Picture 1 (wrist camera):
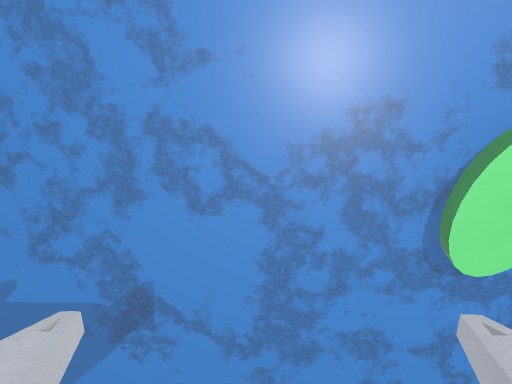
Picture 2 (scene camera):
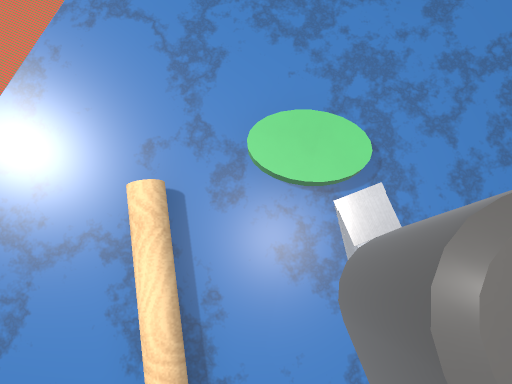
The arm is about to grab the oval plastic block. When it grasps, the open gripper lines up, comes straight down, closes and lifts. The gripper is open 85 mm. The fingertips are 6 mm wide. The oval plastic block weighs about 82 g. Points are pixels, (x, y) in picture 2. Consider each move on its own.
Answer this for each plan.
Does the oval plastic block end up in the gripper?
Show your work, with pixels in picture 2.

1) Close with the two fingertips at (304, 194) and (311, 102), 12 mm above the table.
Way in: clear.
The fingers overlap it by 5 mm from their tips.
Width at the pads: 65 mm
Once gripped, the pads press on it head-on.
Weight: about 82 g
Center of mass: (308, 147), 1 mm horizontally from the middle of where it's gripped
The pads can hold that.
Answer: Yes.

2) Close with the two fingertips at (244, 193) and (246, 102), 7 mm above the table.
Way in: clear.
The fingers overlap it by 9 mm from their tips.
They only catch its edge, so the first finger pushes it aside.
Answer: No.

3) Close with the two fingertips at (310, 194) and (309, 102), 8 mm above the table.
Way in: clear.
The fingers overlap it by 9 mm from their tips.
Width at the pads: 64 mm
Once gripped, the pads press on it head-on.
Weight: about 82 g
Center of mass: (308, 147), 2 mm horizontally from the middle of where it's gripped
The pads can hold that.
Answer: Yes.

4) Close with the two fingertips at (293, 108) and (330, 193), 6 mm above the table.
Way in: clear.
The fingers overlap it by 10 mm from their tips.
Width at the pads: 71 mm
Once gripped, the pads press on it about 15° from head-on.
Weight: about 82 g
Center of mass: (308, 147), 3 mm horizontally from the middle of where it's gripped
The pads can hold that.
Answer: Yes.

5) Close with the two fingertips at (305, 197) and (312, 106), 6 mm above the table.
Way in: clear.
The fingers overlap it by 10 mm from their tips.
Width at the pads: 65 mm
Once gripped, the pads press on it head-on.
Weight: about 82 g
Center of mass: (308, 147), 3 mm horizontally from the middle of where it's gripped
The pads can hold that.
Answer: Yes.

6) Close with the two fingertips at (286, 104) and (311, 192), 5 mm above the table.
Way in: clear.
The fingers overlap it by 11 mm from their tips.
Width at the pads: 67 mm
Once gripped, the pads press on it about 10° from head-on.
Weight: about 82 g
Center of mass: (308, 147), 8 mm horizontally from the middle of where it's gripped
The pads can hold that.
Answer: Yes.

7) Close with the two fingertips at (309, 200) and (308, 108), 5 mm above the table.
Way in: clear.
The fingers overlap it by 11 mm from their tips.
Width at the pads: 65 mm
Once gripped, the pads press on it head-on.
Weight: about 82 g
Center of mass: (308, 147), 2 mm horizontally from the middle of where it's gripped
The pads can hold that.
Answer: Yes.
